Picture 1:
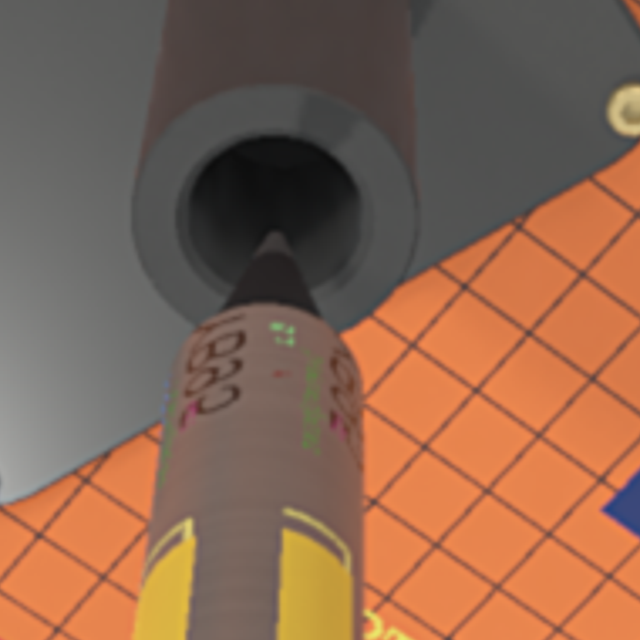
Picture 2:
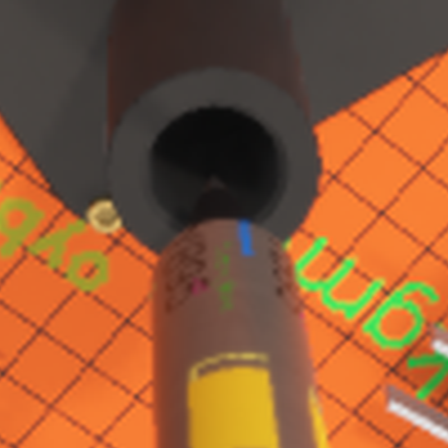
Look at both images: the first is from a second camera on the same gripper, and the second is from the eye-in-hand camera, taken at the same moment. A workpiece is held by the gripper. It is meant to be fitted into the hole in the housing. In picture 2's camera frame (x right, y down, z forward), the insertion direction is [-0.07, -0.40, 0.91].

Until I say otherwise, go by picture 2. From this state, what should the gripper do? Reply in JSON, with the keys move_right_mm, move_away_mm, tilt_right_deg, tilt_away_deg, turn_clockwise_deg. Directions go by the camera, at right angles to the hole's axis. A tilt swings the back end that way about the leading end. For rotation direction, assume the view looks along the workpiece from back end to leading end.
{"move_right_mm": 0.2, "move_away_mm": 0.1, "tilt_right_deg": 0, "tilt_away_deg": 0, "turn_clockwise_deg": 0}
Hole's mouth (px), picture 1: (274, 221)
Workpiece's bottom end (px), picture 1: (275, 240)
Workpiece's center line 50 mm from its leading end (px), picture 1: (258, 501)
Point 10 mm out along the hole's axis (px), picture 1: (272, 264)
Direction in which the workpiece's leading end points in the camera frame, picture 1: [0.03, -0.45, 0.89]
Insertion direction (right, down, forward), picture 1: [0.03, -0.45, 0.89]
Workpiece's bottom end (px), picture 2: (214, 183)
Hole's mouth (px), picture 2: (214, 171)
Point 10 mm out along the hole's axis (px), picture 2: (217, 201)
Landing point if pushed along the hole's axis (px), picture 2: (212, 171)
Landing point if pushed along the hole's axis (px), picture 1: (276, 222)
